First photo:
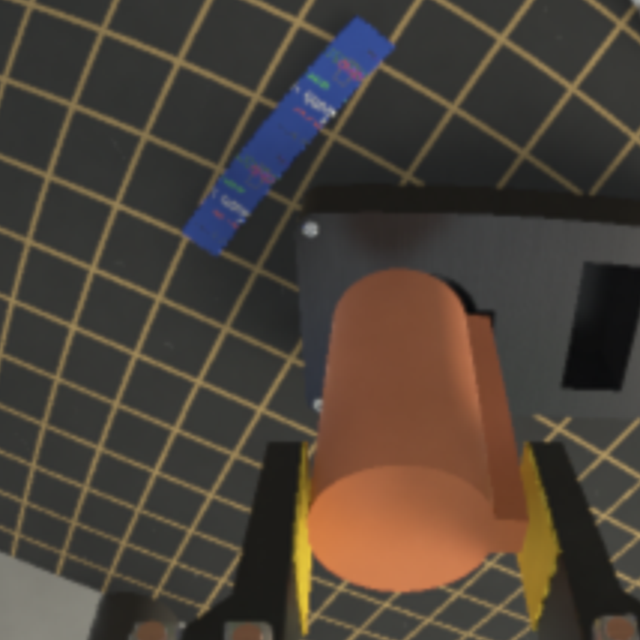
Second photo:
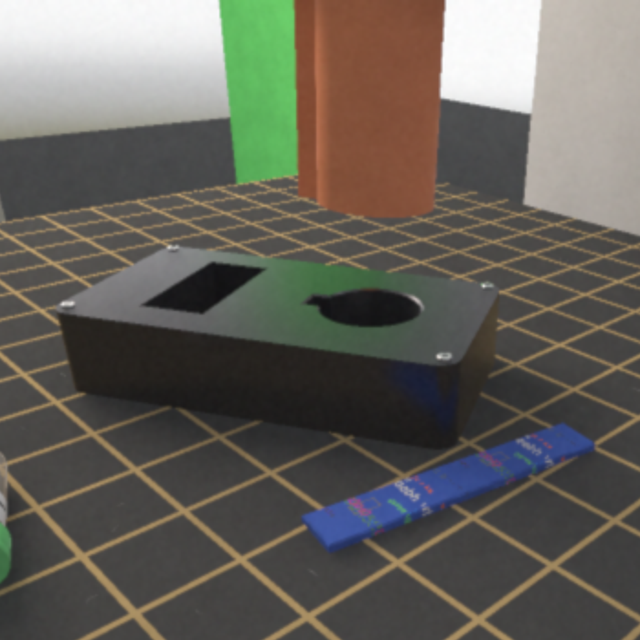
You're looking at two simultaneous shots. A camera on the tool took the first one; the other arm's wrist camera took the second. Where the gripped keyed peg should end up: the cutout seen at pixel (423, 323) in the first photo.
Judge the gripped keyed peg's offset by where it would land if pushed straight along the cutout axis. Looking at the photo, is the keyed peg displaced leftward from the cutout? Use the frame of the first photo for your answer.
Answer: Yes
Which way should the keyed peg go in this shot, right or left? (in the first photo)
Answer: It should go right.
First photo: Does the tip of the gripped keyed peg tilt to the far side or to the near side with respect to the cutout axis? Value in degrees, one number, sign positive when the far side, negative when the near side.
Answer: -2
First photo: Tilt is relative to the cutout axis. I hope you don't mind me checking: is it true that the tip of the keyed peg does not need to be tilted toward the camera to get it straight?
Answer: Yes
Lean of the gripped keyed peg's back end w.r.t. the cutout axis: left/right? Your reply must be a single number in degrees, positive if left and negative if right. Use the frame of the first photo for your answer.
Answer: 2
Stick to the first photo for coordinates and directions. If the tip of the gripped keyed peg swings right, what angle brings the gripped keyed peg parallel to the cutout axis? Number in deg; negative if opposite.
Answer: -2
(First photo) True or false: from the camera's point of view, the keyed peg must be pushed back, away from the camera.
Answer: True
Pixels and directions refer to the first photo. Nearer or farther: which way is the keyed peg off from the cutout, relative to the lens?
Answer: Nearer
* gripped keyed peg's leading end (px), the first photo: [399, 328]
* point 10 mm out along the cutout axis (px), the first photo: [425, 337]
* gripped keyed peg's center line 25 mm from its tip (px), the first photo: [400, 379]
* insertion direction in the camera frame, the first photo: [0.02, -0.69, 0.73]
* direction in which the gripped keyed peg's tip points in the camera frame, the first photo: [0.05, -0.71, 0.70]
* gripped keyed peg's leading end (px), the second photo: [376, 203]
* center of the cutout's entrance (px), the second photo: [370, 306]
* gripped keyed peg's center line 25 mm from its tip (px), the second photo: [378, 123]
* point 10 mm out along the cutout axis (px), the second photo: [370, 282]
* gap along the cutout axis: 47 mm
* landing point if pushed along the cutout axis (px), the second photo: [377, 333]
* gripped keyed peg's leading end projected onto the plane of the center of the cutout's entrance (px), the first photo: [394, 263]
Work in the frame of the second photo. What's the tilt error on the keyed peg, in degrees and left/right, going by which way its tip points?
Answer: 2° left
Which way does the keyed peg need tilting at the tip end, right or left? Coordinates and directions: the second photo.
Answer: Right
